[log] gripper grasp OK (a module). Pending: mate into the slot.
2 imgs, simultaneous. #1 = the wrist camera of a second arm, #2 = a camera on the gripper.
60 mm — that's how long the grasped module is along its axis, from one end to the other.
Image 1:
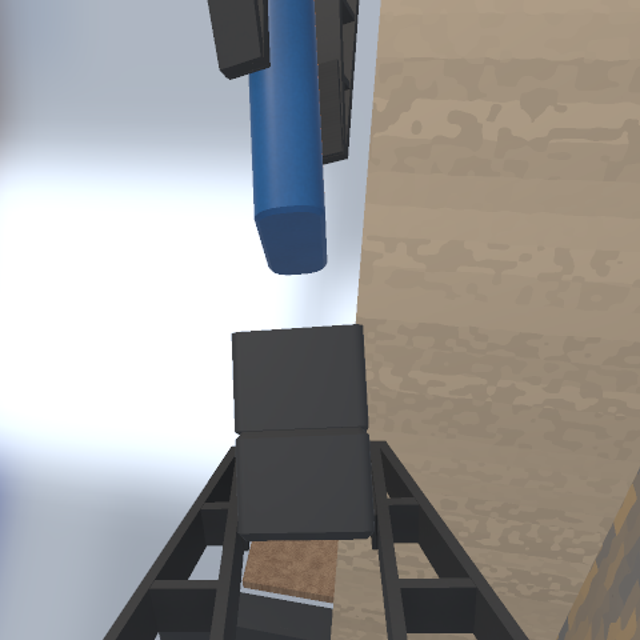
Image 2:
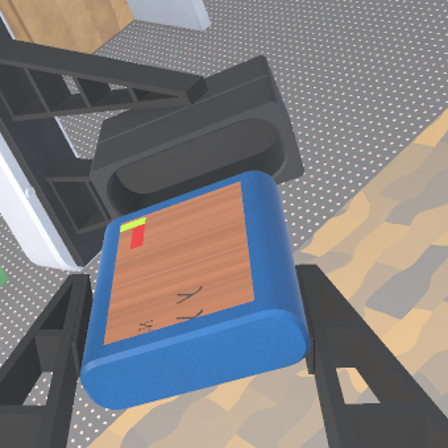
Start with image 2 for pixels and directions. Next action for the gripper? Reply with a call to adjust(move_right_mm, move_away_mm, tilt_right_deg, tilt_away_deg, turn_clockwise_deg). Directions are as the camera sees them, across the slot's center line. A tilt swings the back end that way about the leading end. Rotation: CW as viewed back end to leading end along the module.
adjust(1.3, 0.2, 0, 0, 0)

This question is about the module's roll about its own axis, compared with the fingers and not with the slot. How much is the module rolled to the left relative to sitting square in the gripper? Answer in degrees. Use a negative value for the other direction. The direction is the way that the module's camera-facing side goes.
19
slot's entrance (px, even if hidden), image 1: (302, 354)
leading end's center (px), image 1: (294, 247)
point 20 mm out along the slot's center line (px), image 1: (298, 270)
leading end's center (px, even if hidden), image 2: (189, 216)
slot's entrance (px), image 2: (194, 173)
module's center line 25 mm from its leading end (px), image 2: (190, 268)
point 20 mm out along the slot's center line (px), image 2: (194, 207)
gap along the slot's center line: 25.2 mm
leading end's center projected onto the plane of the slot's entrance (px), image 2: (189, 173)
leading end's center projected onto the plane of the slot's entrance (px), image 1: (299, 354)
